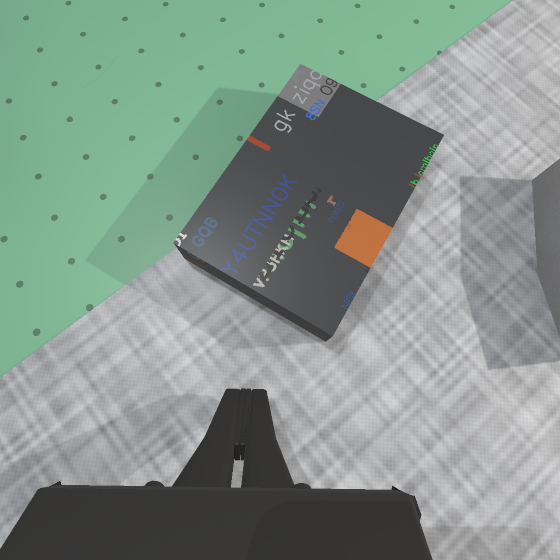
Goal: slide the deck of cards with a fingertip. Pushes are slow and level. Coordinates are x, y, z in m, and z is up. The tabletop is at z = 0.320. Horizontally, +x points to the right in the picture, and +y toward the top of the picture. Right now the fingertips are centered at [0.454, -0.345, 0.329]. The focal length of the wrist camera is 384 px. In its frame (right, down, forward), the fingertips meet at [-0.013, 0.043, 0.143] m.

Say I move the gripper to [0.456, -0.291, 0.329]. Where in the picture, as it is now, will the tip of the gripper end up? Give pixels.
[254, 256]

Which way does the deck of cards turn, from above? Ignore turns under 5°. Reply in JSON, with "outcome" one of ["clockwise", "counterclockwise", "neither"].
{"outcome": "clockwise"}
